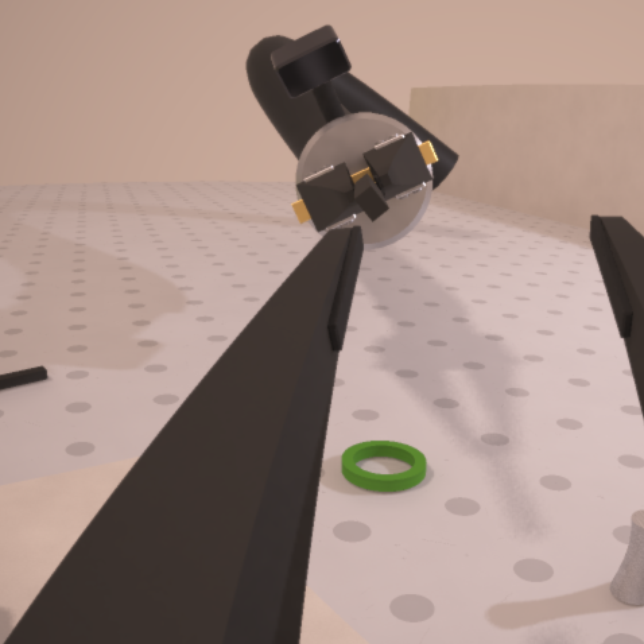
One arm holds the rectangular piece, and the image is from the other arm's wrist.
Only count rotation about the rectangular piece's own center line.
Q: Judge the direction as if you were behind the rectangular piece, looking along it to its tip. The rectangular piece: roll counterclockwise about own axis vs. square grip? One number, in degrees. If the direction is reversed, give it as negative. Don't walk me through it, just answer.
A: -14
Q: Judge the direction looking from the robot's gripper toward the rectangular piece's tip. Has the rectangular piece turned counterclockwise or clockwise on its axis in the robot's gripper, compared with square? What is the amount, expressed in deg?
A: 14 degrees clockwise
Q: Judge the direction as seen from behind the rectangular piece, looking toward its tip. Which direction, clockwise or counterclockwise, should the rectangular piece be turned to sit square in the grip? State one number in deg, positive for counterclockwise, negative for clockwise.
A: 14
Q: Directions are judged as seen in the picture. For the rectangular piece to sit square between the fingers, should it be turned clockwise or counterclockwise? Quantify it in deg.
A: 14 degrees clockwise
